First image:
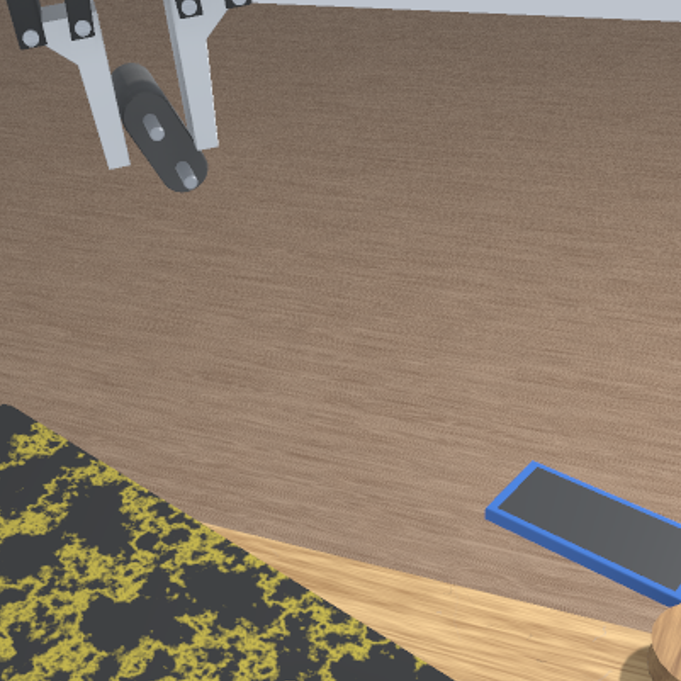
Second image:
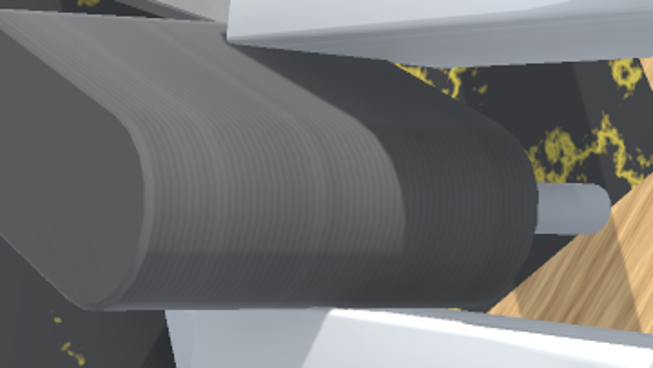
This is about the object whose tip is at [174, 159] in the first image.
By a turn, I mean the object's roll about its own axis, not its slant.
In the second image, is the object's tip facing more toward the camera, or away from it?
Away

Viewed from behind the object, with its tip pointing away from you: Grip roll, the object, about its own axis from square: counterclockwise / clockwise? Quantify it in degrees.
22° clockwise
